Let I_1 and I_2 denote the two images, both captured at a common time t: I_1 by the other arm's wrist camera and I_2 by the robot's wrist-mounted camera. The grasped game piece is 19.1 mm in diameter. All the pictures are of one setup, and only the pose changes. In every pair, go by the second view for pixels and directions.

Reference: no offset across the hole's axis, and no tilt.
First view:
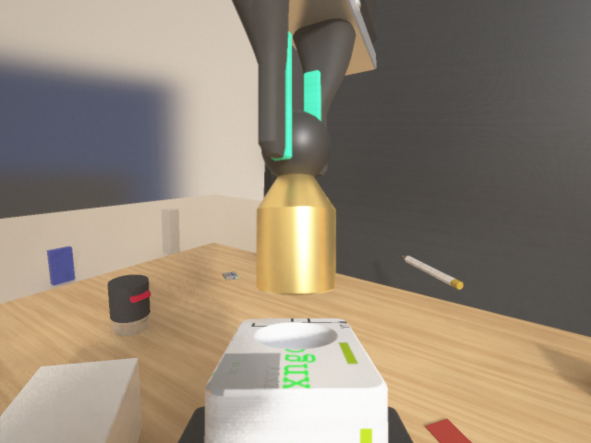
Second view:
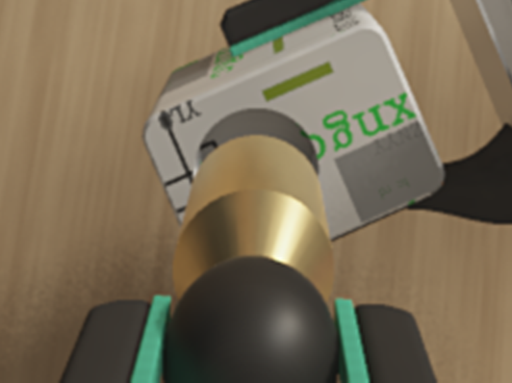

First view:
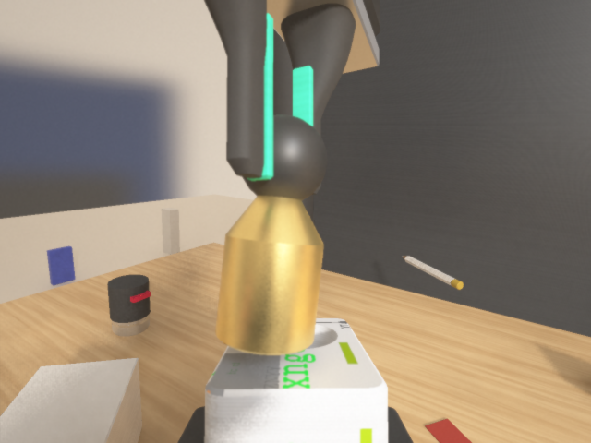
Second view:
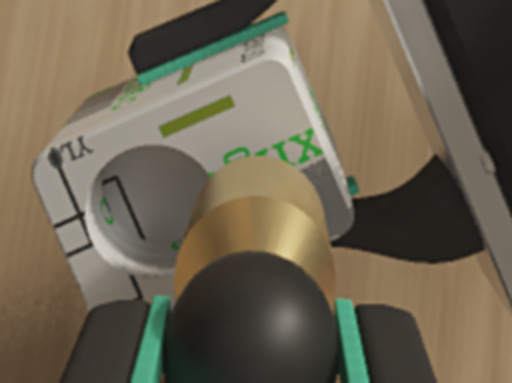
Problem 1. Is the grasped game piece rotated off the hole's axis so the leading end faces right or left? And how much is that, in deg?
Right, 2°
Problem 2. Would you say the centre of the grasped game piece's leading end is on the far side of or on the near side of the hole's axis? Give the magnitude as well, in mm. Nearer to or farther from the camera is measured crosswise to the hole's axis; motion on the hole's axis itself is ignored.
Near side, 3 mm
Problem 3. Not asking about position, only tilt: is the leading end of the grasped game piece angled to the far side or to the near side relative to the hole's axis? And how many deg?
Far side, 6°
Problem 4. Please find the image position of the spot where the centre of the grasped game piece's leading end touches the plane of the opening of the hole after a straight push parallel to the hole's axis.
(258, 210)

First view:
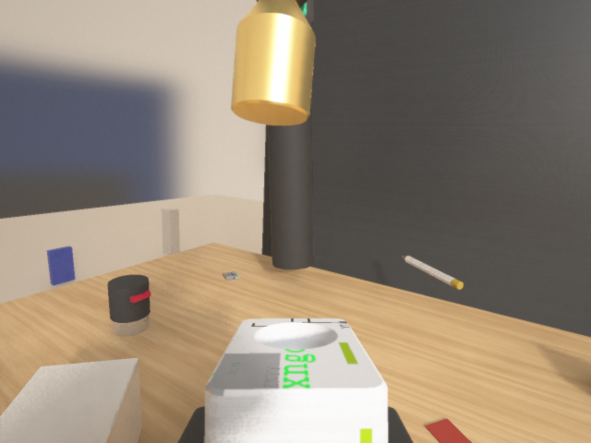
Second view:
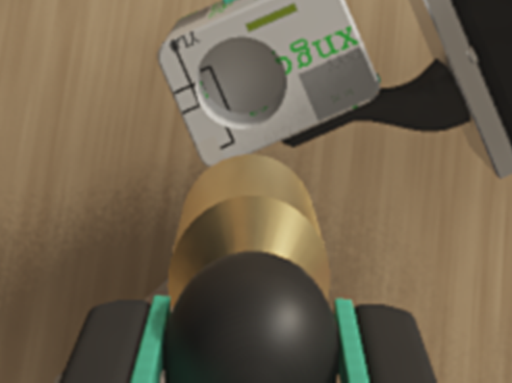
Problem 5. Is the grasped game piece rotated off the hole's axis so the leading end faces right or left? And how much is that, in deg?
Left, 1°
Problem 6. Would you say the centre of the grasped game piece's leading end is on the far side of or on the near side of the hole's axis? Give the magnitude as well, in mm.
Far side, 5 mm
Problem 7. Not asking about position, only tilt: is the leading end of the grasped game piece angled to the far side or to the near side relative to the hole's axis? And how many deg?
Far side, 6°
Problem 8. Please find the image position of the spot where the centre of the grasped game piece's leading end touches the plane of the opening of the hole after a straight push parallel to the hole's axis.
(253, 108)
